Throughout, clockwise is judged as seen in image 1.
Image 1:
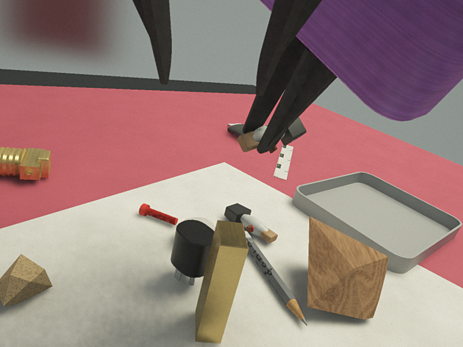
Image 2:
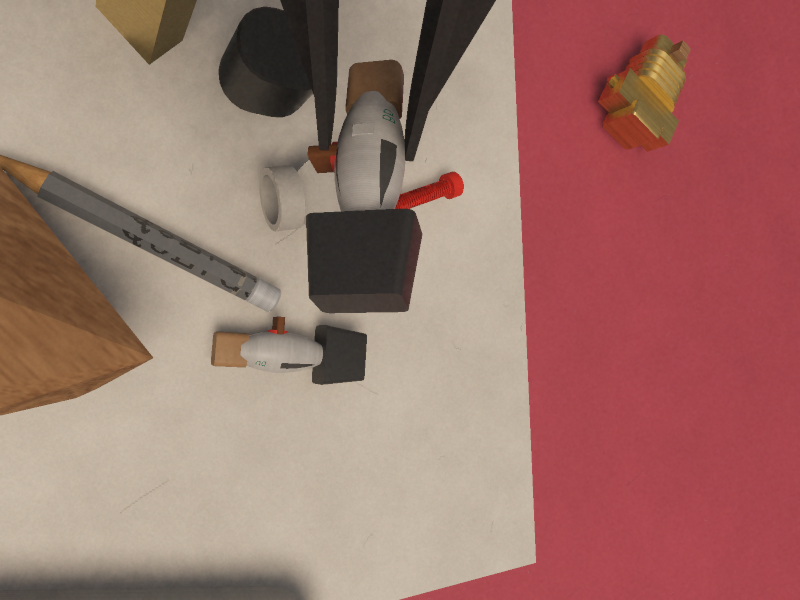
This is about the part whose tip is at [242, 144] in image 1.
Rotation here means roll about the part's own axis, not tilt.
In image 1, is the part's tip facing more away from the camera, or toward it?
Toward
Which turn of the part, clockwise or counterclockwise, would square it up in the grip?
Counterclockwise
